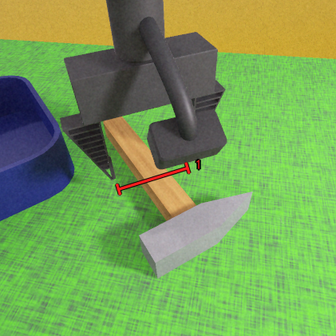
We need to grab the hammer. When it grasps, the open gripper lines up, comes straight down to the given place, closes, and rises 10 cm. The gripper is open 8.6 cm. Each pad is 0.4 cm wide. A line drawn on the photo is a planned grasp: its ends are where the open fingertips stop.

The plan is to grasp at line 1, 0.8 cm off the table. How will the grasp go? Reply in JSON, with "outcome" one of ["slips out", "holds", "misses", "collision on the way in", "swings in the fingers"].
{"outcome": "swings in the fingers"}
